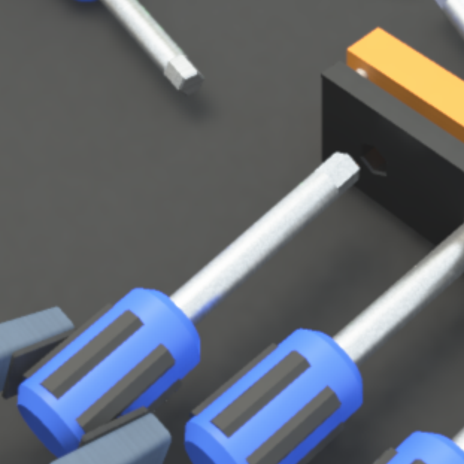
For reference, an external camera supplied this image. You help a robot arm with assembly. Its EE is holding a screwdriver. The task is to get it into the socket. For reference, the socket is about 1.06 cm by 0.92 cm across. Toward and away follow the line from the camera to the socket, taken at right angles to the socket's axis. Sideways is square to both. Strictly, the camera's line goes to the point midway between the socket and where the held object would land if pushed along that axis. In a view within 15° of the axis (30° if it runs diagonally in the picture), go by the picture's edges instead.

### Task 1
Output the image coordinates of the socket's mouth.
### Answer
(373, 159)

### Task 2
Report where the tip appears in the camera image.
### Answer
(348, 164)

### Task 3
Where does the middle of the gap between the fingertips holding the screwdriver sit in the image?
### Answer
(104, 388)

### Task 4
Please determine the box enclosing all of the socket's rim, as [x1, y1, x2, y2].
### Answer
[361, 145, 385, 173]

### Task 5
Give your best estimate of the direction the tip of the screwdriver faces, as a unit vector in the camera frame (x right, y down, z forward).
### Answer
[0.66, -0.57, 0.49]

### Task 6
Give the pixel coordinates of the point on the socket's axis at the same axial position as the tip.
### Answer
(346, 180)

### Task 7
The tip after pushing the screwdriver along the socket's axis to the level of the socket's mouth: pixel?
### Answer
(375, 144)

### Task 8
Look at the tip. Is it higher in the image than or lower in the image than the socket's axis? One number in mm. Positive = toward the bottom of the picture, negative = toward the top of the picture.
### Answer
-3.1

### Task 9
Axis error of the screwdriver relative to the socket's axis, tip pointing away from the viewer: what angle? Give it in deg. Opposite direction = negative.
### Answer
2

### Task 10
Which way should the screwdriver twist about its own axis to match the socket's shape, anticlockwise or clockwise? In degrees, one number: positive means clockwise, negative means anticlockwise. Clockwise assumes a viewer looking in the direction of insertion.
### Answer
-3

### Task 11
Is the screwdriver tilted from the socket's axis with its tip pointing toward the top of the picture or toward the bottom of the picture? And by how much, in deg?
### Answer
Up, 3°

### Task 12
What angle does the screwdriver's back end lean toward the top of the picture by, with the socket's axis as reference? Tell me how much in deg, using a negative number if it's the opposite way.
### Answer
-3

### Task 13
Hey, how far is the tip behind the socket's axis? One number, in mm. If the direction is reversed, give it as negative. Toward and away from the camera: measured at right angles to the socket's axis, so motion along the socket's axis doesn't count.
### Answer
-6.6
